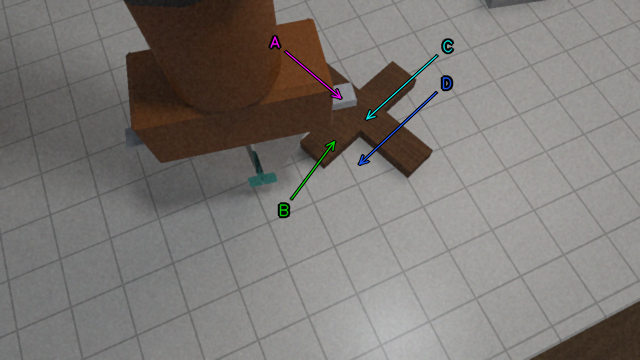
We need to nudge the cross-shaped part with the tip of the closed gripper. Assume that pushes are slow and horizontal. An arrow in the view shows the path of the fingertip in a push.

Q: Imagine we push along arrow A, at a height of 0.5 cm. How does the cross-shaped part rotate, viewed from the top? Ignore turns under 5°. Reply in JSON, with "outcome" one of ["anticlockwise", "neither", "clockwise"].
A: {"outcome": "neither"}
